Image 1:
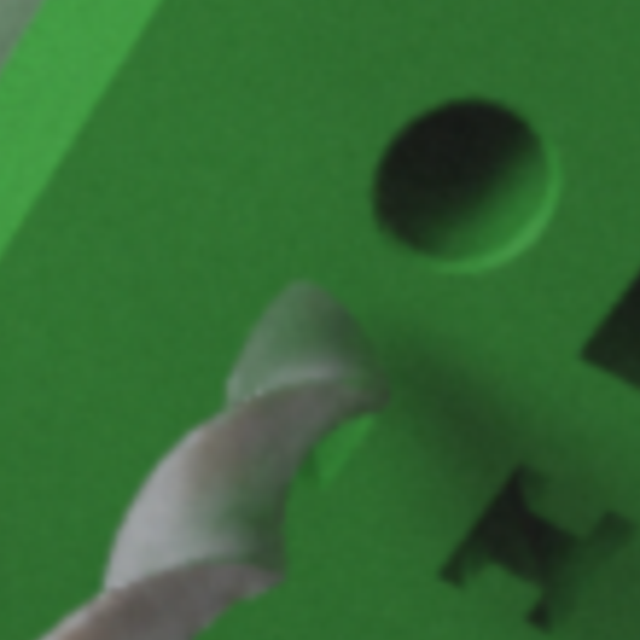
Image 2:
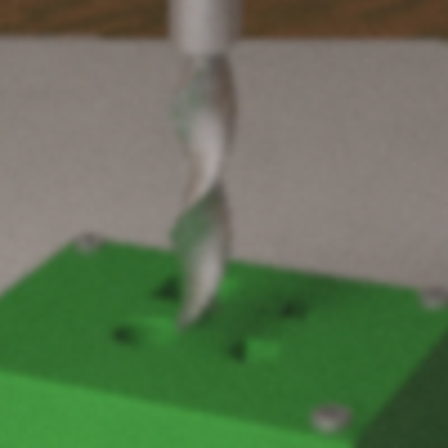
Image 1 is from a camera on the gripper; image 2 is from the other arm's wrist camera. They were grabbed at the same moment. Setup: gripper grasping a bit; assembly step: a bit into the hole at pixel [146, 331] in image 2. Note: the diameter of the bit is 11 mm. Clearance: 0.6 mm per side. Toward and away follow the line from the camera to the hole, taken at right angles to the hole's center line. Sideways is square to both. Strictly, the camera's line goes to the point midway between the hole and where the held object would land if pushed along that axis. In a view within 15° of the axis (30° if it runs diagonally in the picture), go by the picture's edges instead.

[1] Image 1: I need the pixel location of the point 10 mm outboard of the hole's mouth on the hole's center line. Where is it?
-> (487, 242)

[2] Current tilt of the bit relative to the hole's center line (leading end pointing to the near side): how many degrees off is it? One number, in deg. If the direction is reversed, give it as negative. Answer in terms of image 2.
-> -21

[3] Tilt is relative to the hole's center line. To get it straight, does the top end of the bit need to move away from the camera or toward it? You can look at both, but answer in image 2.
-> Away

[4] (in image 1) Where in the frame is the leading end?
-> (335, 344)

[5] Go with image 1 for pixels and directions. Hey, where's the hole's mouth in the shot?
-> (465, 186)

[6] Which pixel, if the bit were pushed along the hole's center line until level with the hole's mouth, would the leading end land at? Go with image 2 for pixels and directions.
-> (198, 350)

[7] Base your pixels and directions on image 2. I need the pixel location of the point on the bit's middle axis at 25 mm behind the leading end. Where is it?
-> (200, 216)

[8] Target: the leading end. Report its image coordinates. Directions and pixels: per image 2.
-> (198, 317)

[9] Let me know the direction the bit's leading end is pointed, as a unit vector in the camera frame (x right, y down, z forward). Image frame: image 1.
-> [0.38, -0.50, 0.78]

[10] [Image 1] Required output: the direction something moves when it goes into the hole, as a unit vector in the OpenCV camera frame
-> [0.02, -0.55, 0.84]

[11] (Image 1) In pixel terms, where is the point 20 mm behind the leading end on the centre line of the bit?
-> (260, 460)

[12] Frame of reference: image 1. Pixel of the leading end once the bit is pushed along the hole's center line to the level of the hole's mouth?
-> (323, 304)

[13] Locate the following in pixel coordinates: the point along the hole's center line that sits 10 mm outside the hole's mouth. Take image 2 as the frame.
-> (145, 283)

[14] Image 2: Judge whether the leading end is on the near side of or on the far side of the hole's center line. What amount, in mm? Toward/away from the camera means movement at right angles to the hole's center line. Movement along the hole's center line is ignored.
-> 8.9 mm to the near side

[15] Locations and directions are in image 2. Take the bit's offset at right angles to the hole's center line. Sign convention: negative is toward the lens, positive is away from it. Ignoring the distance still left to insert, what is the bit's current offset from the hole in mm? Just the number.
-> -8.9
